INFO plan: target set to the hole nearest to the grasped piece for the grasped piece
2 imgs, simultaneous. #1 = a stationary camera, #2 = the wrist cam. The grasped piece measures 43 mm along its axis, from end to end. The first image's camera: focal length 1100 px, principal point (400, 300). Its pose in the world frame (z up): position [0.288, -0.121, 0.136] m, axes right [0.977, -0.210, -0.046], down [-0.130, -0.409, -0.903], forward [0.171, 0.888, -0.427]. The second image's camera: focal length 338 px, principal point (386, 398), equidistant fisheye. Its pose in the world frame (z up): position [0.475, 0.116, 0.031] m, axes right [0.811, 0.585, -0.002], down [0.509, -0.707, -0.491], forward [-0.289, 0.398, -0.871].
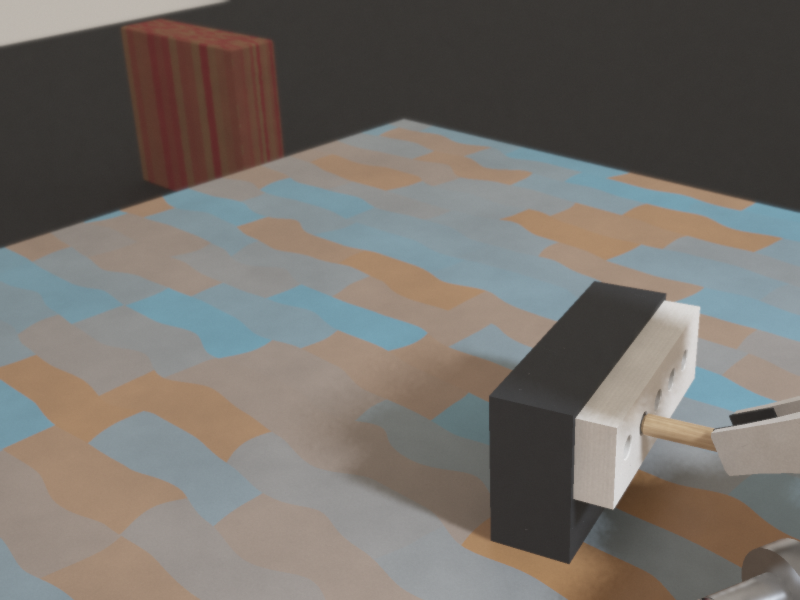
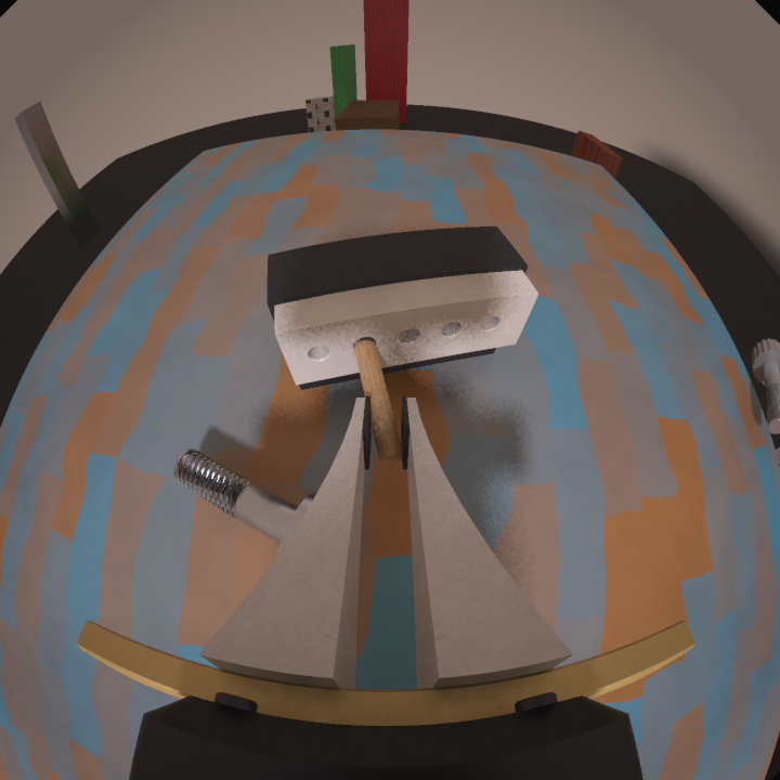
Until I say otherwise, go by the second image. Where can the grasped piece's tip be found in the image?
(364, 345)
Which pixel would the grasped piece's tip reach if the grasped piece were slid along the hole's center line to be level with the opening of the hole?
(364, 344)
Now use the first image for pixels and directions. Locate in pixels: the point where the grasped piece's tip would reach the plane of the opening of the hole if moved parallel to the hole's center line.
(643, 423)
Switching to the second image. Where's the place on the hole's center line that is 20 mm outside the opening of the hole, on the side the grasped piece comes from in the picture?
(376, 392)
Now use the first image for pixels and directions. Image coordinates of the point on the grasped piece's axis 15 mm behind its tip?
(688, 433)
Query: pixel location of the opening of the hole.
(643, 423)
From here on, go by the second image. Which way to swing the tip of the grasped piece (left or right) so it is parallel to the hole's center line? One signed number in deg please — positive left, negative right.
0
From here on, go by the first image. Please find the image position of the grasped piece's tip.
(643, 423)
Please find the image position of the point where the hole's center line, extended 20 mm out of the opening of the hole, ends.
(703, 437)
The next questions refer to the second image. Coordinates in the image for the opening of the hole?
(364, 344)
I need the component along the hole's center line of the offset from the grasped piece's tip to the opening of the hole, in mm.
0.2
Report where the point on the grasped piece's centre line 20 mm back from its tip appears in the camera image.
(375, 393)
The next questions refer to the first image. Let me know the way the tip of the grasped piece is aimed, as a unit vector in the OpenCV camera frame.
[-0.87, -0.17, 0.46]
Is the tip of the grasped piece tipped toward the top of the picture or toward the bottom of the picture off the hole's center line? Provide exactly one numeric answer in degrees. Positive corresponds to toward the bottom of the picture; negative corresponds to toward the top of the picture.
0
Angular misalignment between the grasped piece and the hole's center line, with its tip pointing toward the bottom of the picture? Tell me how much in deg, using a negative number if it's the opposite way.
0
